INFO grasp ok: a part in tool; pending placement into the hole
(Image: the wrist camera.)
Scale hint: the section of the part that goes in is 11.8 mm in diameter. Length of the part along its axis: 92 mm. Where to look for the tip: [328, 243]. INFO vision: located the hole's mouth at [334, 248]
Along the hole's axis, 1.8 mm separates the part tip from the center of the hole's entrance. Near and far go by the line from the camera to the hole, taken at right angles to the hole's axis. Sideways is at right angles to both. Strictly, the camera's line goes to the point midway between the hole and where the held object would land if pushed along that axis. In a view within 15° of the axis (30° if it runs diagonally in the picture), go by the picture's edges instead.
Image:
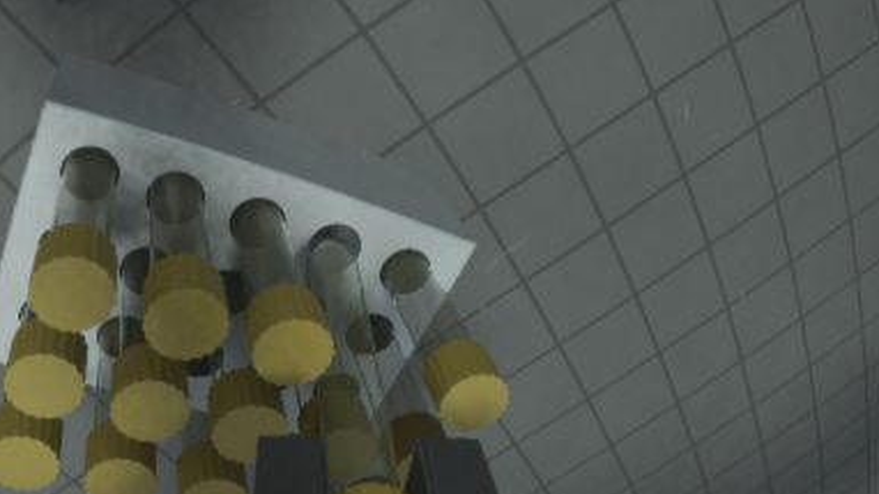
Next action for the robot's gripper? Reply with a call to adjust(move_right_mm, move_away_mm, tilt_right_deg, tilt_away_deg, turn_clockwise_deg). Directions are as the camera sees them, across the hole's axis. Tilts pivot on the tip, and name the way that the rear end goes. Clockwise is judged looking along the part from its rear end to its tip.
adjust(1.0, 2.9, 7, 0, 0)
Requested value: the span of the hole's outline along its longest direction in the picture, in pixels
55
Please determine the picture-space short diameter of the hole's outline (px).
47
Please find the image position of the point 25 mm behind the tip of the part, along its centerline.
[337, 305]
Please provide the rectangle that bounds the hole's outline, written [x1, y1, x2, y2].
[307, 223, 361, 272]
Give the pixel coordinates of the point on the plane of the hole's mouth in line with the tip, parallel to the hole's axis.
[326, 240]
